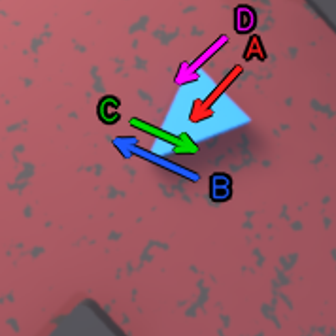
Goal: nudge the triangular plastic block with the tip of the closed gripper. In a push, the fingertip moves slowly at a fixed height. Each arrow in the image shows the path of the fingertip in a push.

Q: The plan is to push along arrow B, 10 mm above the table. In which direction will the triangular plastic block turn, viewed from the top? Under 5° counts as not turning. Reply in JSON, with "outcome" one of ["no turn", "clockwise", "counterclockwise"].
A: {"outcome": "clockwise"}
